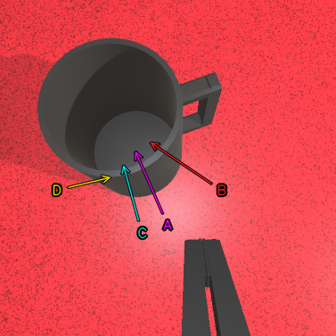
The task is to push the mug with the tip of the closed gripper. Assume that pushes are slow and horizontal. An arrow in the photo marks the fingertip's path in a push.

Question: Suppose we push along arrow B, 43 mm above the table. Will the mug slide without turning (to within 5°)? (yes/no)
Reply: yes
